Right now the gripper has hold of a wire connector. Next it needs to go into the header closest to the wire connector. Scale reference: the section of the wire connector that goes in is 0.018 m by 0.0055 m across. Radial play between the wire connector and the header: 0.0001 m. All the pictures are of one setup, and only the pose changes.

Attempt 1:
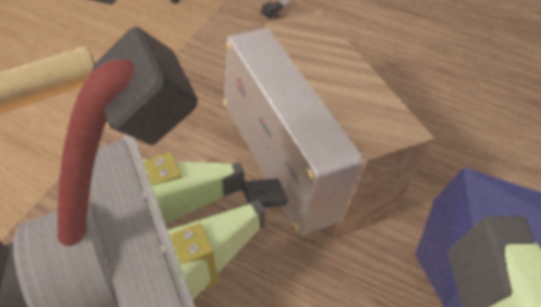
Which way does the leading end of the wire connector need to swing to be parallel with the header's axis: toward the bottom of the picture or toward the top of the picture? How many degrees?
12° up
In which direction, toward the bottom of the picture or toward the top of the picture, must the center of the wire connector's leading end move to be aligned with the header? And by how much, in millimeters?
9.4 mm up
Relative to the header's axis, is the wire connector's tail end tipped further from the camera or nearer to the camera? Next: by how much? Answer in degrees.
0°
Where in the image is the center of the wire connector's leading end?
(282,191)
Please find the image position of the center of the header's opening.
(291,171)
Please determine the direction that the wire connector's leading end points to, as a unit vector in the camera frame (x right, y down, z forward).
[0.97, -0.05, 0.23]

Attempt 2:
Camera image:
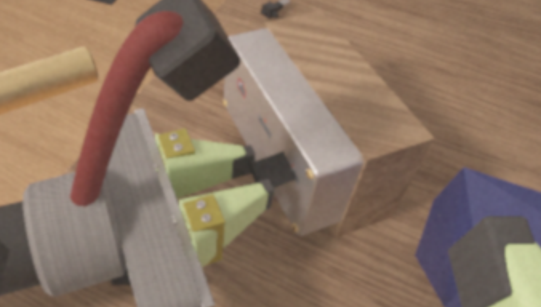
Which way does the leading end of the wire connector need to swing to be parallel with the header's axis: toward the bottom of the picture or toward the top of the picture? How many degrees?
3° down
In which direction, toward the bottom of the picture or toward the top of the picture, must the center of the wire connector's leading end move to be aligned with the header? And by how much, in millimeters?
3.7 mm down
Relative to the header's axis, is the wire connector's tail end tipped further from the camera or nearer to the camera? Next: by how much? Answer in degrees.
2° nearer
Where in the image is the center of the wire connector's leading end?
(287,165)
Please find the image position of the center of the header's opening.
(291,171)
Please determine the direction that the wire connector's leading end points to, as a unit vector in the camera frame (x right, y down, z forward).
[0.90, -0.29, 0.32]

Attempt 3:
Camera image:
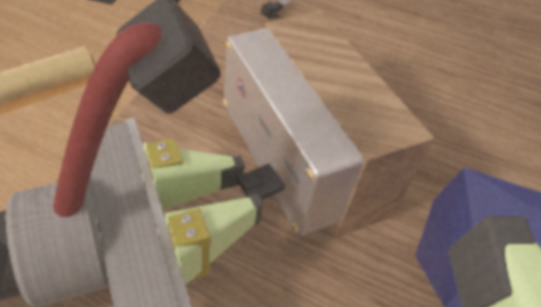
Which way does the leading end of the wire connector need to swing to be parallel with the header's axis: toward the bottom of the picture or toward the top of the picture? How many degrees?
5° down
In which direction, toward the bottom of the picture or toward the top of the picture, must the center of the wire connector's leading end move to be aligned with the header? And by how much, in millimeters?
0.1 mm up
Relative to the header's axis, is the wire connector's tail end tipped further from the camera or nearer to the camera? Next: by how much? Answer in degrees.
3° nearer
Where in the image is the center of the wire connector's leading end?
(276,176)
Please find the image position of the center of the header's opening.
(291,171)
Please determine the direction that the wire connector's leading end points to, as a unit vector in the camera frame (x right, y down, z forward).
[0.88, -0.32, 0.35]

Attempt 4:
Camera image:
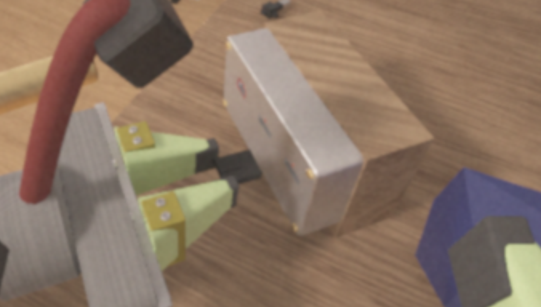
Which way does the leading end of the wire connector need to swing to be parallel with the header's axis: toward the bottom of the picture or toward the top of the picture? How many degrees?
2° up
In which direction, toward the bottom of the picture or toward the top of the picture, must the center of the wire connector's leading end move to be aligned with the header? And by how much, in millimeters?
10.5 mm down
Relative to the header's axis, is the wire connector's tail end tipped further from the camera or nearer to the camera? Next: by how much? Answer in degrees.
1° further
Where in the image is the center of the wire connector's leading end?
(255,163)
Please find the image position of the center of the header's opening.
(291,171)
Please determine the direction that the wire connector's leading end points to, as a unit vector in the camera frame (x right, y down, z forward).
[0.94, -0.22, 0.26]

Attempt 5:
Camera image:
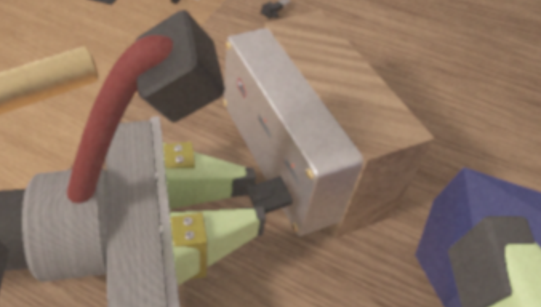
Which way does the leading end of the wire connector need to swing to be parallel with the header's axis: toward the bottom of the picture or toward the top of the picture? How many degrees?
1° down
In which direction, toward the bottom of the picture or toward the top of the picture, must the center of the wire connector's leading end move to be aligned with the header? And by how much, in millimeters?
9.3 mm up
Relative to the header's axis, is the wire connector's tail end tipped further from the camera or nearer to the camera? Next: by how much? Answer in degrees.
7° further
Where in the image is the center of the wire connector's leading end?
(287,189)
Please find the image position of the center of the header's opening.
(291,171)
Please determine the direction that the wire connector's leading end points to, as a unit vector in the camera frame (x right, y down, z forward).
[0.94, -0.30, 0.16]

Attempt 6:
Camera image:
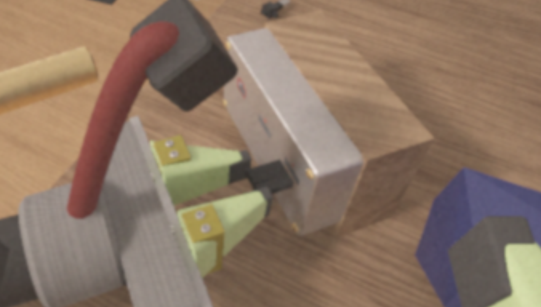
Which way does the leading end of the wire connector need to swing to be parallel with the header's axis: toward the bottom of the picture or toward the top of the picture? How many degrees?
0°
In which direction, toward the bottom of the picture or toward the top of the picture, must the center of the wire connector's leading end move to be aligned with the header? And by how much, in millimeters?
0.0 mm
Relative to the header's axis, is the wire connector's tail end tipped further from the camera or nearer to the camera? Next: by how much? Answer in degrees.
0°
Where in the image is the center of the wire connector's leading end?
(286,173)
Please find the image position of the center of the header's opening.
(291,171)
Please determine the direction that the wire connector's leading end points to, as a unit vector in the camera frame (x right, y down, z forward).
[0.93, -0.25, 0.28]

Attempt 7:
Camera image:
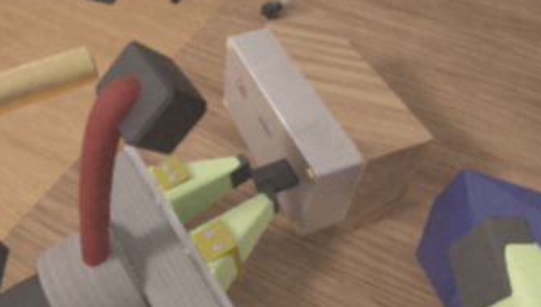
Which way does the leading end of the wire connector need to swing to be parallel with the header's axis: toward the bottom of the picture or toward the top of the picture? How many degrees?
2° down
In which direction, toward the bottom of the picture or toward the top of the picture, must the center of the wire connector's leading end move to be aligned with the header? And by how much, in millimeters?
0.1 mm up
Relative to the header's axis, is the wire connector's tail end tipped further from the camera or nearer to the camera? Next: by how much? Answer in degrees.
10° further
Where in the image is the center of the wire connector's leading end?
(290,171)
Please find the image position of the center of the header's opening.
(291,171)
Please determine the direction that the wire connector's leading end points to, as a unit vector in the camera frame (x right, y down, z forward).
[0.94, -0.33, 0.12]

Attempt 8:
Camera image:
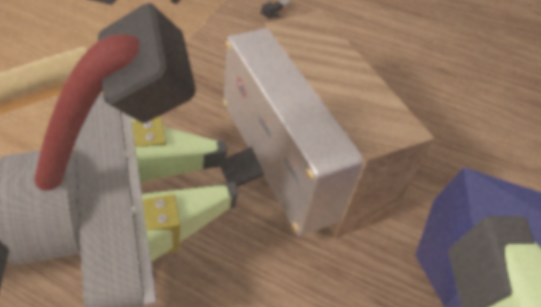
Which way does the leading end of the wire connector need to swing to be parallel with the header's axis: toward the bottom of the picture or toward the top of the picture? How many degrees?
7° down
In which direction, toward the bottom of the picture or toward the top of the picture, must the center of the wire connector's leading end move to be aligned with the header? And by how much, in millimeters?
11.8 mm down
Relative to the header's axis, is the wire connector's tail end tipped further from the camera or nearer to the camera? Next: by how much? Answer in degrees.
18° further
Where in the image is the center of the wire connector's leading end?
(258,160)
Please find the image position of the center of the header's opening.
(291,171)
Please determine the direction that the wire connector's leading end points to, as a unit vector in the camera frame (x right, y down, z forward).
[0.91, -0.42, -0.02]
